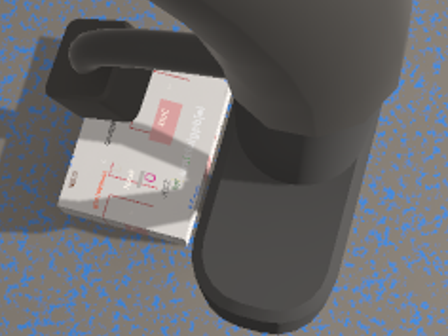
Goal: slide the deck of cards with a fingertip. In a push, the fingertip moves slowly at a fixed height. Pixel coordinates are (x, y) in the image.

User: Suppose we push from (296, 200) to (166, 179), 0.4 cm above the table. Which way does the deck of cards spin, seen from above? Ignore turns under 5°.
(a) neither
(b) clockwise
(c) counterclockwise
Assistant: b
